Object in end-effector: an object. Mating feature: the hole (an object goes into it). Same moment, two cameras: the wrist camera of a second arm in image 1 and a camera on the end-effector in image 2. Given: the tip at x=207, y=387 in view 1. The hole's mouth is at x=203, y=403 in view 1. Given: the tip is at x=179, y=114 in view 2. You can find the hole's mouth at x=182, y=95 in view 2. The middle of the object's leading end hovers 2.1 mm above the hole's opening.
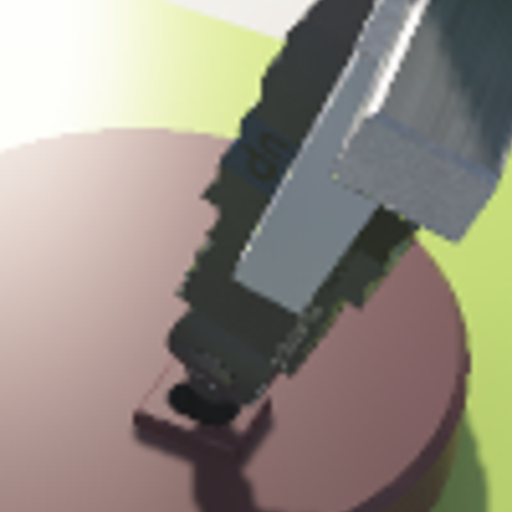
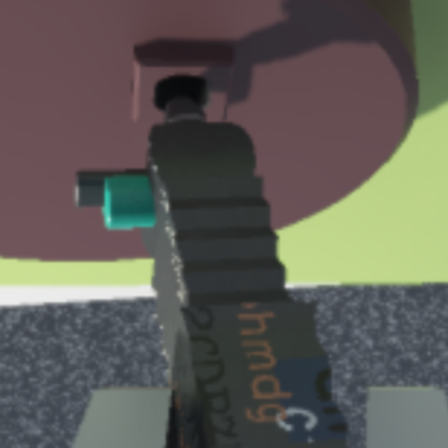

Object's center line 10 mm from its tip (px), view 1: x=237, y=336
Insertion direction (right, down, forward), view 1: [0.00, 0.70, 0.71]
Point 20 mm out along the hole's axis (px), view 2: x=189, y=290
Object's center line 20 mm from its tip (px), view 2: x=213, y=272
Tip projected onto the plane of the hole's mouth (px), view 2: x=179, y=94
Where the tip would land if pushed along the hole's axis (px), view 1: x=206, y=401
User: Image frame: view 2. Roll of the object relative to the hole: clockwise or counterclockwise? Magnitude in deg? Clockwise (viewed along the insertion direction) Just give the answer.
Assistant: Clockwise, 4 degrees
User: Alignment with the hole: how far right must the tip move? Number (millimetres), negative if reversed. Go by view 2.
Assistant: 0.3
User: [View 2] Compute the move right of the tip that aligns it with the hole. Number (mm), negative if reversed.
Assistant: 0.3
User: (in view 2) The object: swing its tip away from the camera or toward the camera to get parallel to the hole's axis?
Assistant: Toward
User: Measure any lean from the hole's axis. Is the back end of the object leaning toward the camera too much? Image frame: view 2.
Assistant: Yes
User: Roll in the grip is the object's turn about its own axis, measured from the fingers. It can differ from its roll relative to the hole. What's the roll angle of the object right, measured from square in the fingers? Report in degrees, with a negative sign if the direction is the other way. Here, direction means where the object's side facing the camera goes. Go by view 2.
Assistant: 11
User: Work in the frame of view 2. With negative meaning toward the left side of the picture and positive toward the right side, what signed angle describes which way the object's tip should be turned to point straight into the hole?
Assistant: +7°
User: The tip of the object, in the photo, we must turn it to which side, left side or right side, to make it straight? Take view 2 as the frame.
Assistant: right
